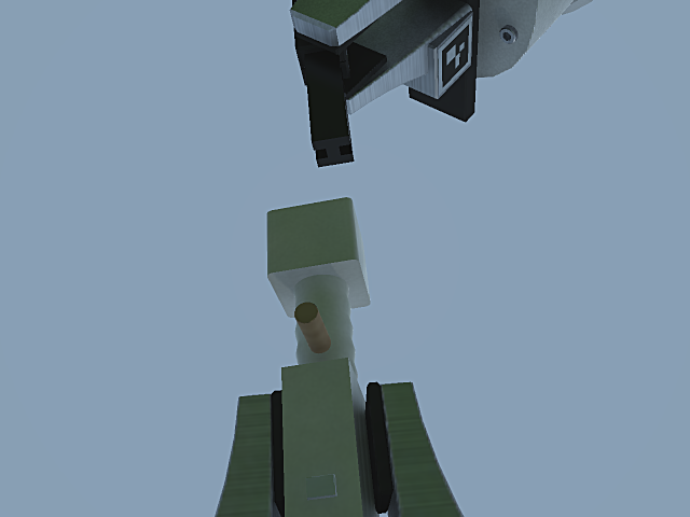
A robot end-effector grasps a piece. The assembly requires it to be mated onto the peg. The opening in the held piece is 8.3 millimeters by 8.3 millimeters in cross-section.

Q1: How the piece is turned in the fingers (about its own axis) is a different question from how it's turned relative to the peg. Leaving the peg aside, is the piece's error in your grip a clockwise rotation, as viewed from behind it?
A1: No
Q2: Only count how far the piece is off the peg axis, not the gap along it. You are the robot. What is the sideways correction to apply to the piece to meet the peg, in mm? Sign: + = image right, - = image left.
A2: +5 mm
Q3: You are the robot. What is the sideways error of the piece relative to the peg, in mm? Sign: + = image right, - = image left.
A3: -5 mm
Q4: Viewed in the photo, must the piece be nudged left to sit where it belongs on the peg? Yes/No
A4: No
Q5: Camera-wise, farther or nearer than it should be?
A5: Farther
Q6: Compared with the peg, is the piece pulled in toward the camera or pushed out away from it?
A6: Pushed out
